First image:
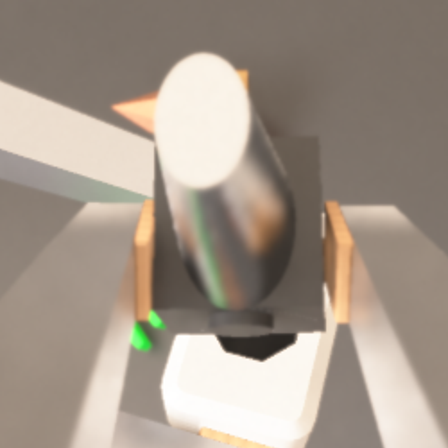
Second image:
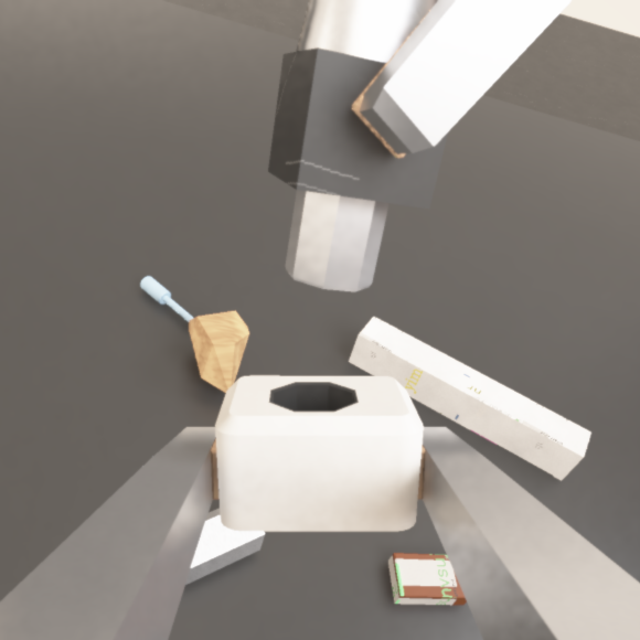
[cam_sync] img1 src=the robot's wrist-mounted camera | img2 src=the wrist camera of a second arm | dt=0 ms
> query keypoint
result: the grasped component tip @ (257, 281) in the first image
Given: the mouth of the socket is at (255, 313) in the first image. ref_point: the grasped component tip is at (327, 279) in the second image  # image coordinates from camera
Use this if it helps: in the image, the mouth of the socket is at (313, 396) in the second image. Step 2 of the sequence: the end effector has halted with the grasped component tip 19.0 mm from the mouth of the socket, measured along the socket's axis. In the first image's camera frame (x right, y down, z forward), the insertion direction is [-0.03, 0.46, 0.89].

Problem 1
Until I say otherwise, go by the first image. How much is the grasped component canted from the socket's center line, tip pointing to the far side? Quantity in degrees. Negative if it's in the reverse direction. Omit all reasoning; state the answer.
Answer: 9

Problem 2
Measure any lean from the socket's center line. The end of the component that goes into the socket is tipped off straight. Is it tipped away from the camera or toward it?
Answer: away

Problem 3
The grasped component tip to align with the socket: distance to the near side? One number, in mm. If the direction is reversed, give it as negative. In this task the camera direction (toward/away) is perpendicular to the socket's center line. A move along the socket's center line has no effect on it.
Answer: -2.0

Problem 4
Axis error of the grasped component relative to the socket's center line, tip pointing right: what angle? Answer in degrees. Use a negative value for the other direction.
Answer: 6

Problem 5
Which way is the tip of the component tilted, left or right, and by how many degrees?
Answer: Right, 6 degrees

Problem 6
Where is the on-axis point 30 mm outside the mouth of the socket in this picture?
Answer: (264, 235)

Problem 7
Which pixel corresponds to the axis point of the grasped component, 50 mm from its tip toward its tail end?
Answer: (213, 152)

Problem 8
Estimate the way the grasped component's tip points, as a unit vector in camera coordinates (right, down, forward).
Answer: [0.09, 0.34, 0.94]

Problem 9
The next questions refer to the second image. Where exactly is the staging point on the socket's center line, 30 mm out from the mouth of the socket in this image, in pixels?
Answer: (314, 203)

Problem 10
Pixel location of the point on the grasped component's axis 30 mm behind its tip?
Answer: (368, 56)

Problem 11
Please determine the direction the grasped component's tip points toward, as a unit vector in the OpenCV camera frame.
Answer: [-0.16, 0.89, 0.42]

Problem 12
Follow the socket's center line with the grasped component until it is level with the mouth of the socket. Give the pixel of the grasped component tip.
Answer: (325, 396)

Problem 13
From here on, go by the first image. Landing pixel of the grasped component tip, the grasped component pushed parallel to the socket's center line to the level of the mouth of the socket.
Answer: (251, 325)

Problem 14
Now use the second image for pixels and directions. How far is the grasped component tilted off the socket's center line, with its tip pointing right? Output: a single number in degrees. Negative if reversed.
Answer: -9
